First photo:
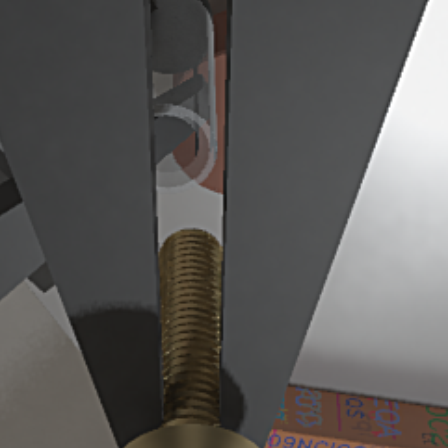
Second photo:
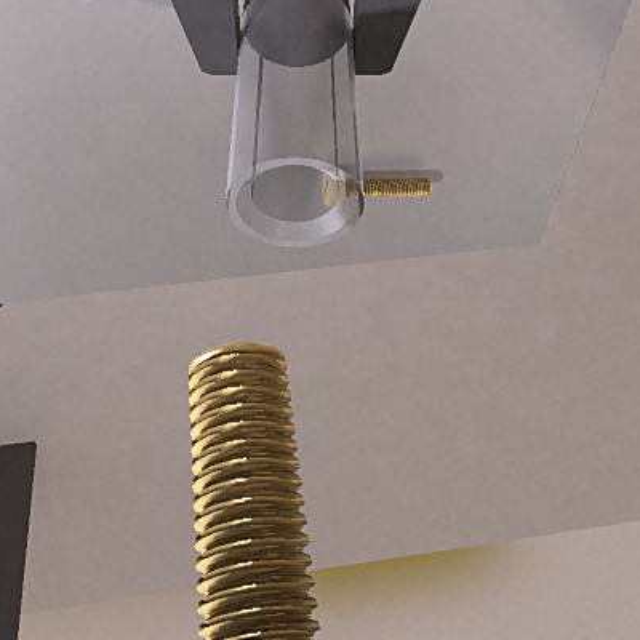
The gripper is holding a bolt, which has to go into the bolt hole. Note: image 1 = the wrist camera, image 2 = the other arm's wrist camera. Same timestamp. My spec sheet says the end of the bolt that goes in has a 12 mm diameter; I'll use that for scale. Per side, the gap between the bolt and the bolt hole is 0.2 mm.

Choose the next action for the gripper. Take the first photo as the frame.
Tilt the bolt's back end 9 degrees away from the camera, pivoting on its tip. Shift the bolt 4.6 mm left and 5.0 mm towards the camera. Then guide it straight in.
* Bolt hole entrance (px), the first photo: (166, 151)
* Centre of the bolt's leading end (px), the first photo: (191, 255)
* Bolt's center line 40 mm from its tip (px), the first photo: (191, 404)
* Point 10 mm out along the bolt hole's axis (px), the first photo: (166, 184)
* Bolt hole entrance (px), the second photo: (295, 205)
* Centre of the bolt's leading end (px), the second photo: (237, 363)
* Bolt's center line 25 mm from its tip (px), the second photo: (257, 601)
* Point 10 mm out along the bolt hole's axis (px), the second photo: (294, 264)
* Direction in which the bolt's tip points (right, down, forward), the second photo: [-0.13, -0.76, 0.64]
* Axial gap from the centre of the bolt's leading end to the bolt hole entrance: 23.2 mm
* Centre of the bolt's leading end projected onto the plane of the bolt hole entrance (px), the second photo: (247, 212)
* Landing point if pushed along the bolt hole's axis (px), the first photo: (190, 174)
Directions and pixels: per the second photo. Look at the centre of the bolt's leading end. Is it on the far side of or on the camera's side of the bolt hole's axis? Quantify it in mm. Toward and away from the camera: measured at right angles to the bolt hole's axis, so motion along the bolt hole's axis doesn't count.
Far side, 1.8 mm
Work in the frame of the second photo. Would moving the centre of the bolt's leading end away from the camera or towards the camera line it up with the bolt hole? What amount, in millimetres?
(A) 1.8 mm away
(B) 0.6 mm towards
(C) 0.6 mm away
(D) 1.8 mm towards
D
